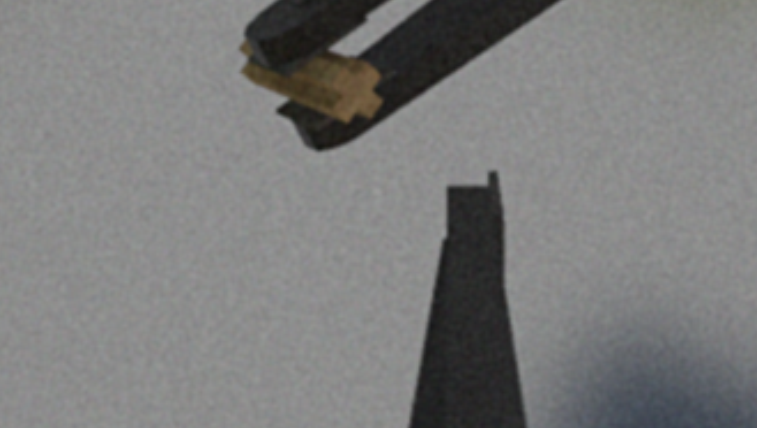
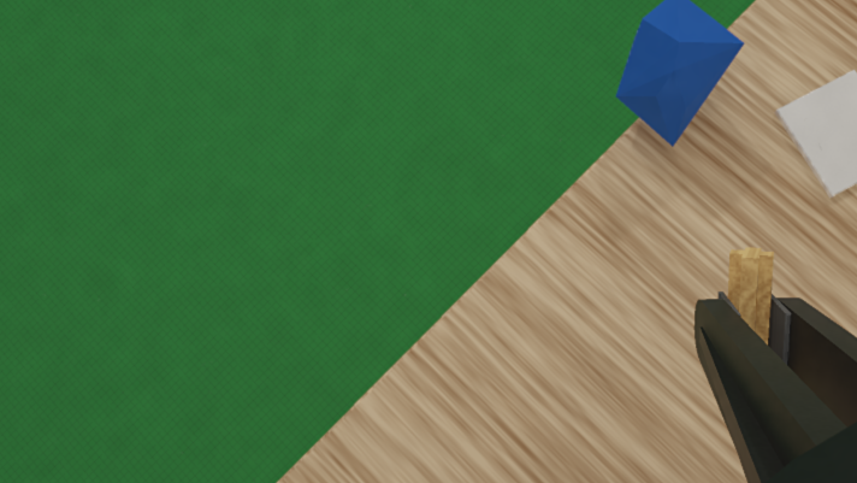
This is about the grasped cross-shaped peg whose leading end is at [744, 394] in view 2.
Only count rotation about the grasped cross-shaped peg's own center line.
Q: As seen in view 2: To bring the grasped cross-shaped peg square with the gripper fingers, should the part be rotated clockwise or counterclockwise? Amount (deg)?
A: Counterclockwise, 20 deg

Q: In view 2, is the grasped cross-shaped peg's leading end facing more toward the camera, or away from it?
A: Away

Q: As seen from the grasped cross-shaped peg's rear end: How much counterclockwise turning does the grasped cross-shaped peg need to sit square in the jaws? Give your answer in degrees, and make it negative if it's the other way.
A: 20

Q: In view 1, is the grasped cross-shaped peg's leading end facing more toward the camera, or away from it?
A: Toward
